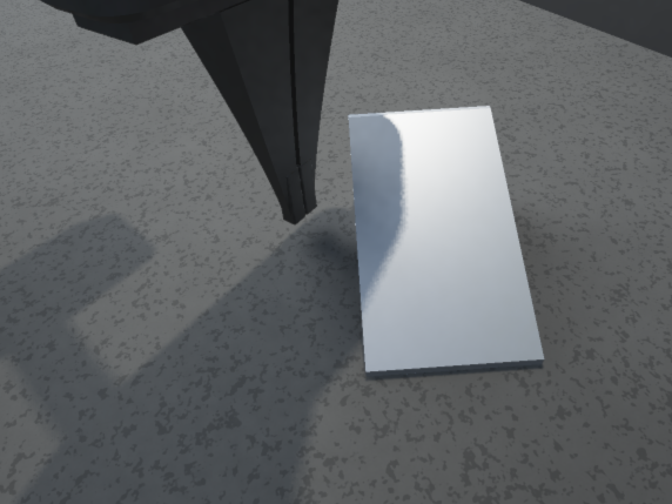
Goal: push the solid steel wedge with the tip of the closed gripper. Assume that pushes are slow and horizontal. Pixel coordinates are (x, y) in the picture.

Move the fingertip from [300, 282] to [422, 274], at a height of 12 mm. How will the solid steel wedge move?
It slides, and turns counterclockwise by about 25° (seen from above).
